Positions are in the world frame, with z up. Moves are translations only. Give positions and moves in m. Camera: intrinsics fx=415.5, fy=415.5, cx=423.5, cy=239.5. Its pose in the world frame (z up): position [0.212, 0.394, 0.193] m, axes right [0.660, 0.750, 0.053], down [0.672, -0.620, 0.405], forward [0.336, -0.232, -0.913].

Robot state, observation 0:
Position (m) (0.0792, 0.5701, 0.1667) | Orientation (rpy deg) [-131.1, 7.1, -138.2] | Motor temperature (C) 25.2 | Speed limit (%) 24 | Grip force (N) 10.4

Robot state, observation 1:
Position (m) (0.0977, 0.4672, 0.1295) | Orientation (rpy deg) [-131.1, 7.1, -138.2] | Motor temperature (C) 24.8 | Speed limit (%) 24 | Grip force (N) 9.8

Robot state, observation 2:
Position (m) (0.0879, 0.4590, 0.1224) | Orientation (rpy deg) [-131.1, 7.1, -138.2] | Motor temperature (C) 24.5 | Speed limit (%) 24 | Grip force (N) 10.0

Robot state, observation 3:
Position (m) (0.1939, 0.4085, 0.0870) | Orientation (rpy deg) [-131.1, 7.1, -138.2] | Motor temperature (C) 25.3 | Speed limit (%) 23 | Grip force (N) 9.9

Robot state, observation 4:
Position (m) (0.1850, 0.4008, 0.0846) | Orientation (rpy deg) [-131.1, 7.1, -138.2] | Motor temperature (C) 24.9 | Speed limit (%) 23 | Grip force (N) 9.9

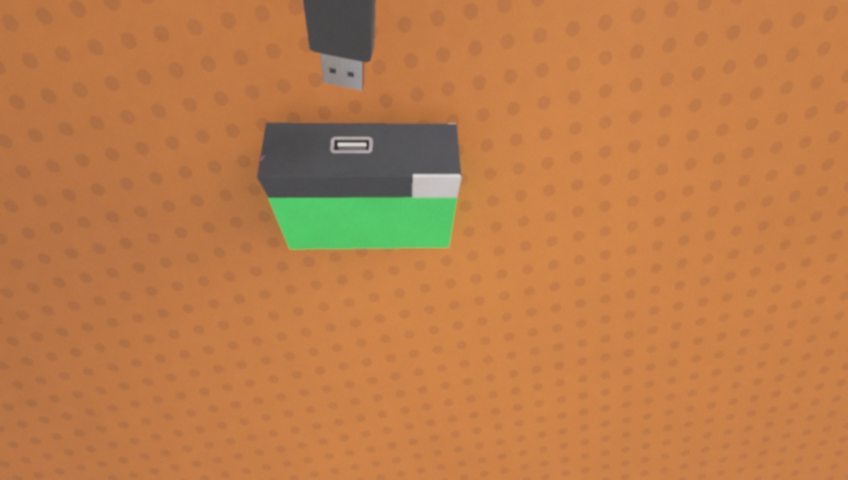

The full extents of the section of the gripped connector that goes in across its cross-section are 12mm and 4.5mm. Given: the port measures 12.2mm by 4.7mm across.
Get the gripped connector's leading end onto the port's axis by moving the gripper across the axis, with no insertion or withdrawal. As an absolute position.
(0.1877, 0.3982, 0.0890)
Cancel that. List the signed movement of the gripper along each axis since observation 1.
(0.0873, -0.0664, -0.0449)
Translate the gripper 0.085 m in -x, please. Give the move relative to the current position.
(-0.0850, 0.0000, 0.0000)
